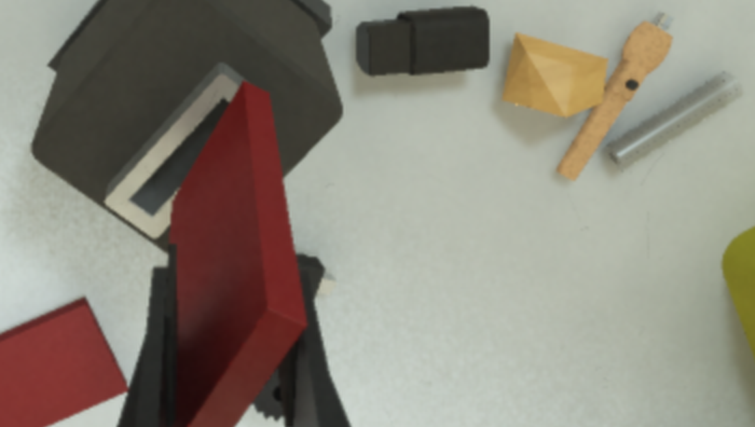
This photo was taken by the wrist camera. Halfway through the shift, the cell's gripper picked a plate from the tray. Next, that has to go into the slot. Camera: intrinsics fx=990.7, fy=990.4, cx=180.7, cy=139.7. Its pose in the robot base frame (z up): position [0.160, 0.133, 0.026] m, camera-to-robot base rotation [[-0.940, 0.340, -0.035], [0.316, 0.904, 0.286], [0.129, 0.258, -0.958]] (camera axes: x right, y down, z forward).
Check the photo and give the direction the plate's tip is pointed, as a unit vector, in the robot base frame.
[-0.19, -0.12, -0.97]
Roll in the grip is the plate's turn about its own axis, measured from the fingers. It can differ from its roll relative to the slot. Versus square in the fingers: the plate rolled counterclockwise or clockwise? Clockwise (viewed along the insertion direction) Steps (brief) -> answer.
Across its tip, its midline runs from (206, 142) to (231, 154)
Square in the fingers, that would run from (204, 148) to (233, 148)
So it's rolled about 28° clockwise
Answer: clockwise
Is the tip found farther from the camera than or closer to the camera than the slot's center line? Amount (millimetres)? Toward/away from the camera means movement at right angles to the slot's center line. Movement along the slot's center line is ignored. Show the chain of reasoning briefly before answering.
Tip at (218, 148), slot at (186, 159)
Gap along the axis ≈ 9.7 mm
Pushed straight in, it lands at (218, 130)
Its miss has a component of 28.9 px closer to the camera
Scale that way ≈ 3.82 px/mm
Offset = 28.9 / 3.82 = 7.6 mm
Answer: closer, 7.6 mm
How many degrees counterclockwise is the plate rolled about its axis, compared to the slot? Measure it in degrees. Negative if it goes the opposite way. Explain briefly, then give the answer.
Across its tip, its midline runs from (206, 142) to (231, 154)
Matched to the slot, that would run from (208, 140) to (229, 156)
So it's rolled about 12° counterclockwise
Answer: +12
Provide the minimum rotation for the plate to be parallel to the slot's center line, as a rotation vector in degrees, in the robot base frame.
[0, 0, 0]
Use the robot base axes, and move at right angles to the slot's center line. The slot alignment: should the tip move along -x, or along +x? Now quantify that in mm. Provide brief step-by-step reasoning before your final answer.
Move right ≈ -7.4 mm, along [-0.94, 0.31, 0.15]
Move farther from the camera ≈ 7.6 mm, along [0.28, 0.94, -0.17]
x: -7.4 × -0.94 + 7.6 × 0.28 = 9.1 mm
Answer: +x, 9.1 mm
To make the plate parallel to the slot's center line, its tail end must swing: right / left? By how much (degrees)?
0 degrees
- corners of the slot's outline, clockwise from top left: (223, 98), (247, 116), (152, 217), (129, 200)
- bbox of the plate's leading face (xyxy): [171, 79, 269, 212]
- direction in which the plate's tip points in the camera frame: [0.02, -0.43, 0.90]
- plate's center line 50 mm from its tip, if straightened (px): (223, 269)
